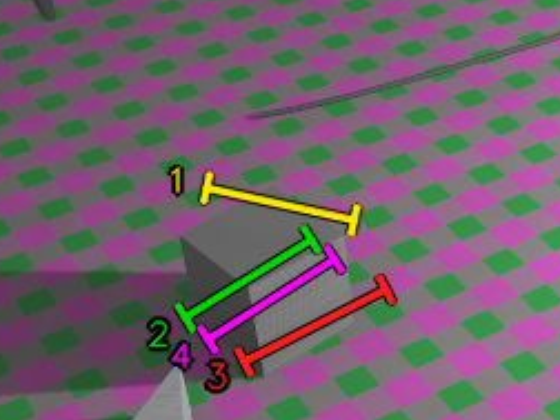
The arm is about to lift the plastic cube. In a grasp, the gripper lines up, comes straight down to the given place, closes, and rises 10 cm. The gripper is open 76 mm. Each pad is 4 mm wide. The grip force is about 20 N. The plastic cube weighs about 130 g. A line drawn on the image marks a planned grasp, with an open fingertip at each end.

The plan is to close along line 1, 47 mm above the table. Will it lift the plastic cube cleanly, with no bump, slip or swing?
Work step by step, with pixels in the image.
Open fingertips: (206, 188) and (354, 220)
Way in: clear.
The fingers overlap it by 5 mm from their tips.
They meet a corner or a slope.
That's too steep for friction to hold.
Answer: No.
